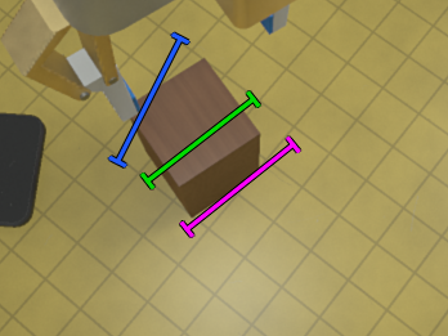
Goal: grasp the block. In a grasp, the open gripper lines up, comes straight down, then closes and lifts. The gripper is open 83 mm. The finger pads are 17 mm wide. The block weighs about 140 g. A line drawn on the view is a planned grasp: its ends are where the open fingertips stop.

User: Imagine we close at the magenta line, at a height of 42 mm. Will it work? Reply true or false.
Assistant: false
